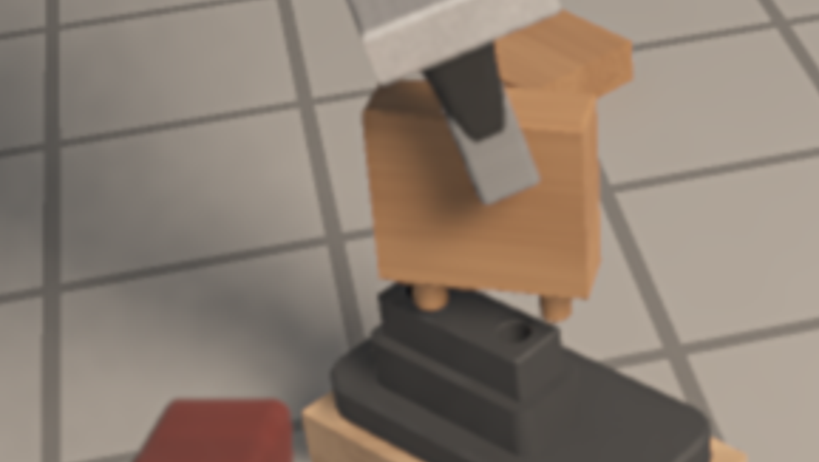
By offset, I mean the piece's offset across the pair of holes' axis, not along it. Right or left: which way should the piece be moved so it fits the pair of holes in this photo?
left

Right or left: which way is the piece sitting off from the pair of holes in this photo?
right

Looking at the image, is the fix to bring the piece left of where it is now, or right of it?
The fix is to bring it left.

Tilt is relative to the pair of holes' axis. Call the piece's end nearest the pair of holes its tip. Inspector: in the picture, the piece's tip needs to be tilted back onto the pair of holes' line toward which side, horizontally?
Right

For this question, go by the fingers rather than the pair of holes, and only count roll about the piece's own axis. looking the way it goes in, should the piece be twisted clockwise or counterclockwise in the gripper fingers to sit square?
counterclockwise

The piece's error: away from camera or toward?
Toward the camera.

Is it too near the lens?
Yes

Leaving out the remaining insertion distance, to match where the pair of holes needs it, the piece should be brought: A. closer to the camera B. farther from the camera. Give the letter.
B

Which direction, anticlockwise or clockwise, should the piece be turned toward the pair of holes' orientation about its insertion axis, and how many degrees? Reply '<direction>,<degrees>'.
clockwise,28

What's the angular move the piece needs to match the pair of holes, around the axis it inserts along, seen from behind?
28 degrees clockwise
